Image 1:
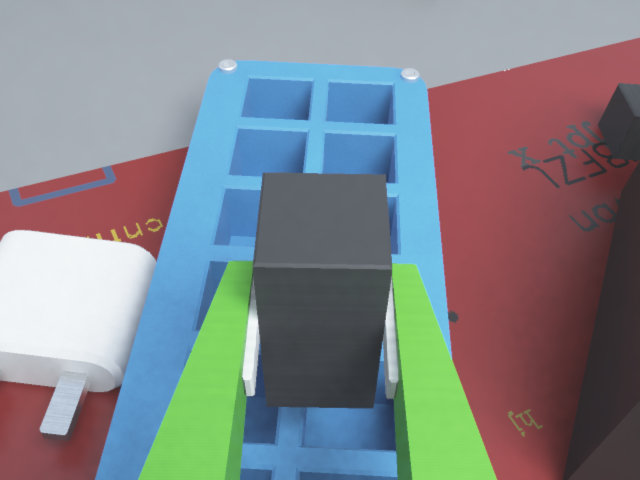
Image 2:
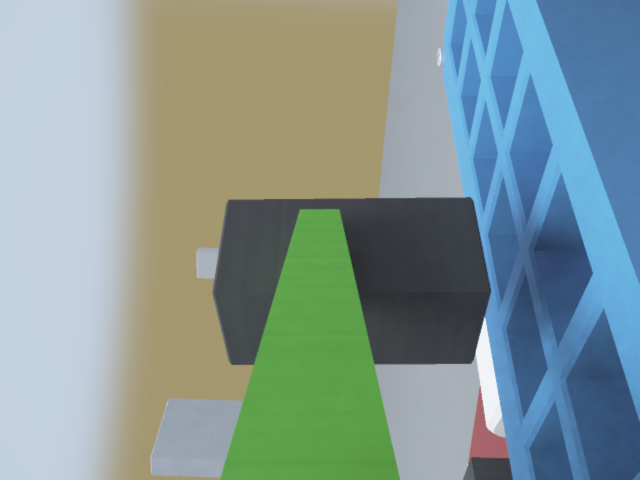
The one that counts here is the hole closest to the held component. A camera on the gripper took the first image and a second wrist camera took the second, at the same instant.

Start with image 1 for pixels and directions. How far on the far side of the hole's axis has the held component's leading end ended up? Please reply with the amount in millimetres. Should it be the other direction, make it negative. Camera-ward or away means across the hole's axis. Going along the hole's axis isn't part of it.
1.1
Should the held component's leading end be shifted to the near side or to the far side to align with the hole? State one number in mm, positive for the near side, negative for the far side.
1.1
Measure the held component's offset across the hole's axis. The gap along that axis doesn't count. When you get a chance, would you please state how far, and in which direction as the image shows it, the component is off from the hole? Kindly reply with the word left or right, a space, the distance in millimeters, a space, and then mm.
left 7.5 mm
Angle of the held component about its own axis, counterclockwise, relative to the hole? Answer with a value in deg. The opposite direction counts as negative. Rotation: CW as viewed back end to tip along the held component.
2
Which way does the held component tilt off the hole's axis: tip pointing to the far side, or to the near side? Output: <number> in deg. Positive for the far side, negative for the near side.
0
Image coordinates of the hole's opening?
(354, 400)
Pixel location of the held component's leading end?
(320, 362)
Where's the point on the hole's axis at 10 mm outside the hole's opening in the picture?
(357, 376)
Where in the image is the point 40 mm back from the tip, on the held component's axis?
(323, 228)
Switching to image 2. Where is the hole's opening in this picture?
(555, 260)
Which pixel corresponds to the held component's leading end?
(473, 281)
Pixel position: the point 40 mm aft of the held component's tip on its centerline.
(244, 282)
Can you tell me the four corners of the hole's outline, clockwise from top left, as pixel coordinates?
(558, 168), (590, 272), (553, 350), (529, 250)
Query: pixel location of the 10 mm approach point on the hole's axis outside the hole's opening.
(494, 260)
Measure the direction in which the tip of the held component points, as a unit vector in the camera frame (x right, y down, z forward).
[1.00, -0.01, -0.03]
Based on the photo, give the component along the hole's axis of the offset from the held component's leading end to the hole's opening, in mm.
12.1 mm
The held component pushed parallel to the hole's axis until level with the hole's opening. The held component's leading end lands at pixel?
(543, 280)
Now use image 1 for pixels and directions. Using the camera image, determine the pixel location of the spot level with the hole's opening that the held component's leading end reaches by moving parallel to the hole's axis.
(319, 392)
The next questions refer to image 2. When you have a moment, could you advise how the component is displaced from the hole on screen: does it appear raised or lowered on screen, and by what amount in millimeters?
Lowered, 3.5 mm
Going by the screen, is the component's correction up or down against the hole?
The correction is up on the screen.
